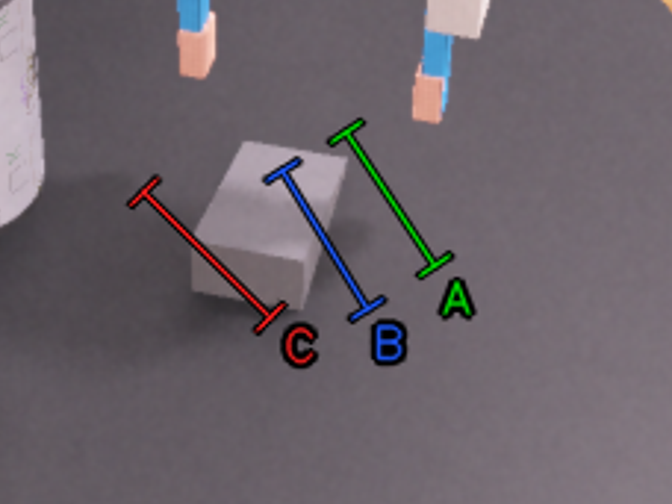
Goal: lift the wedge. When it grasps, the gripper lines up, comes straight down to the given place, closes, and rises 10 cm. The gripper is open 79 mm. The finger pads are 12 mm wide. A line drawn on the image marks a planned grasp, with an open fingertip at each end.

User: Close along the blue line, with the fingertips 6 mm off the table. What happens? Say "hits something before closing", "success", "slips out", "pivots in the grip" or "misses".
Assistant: hits something before closing
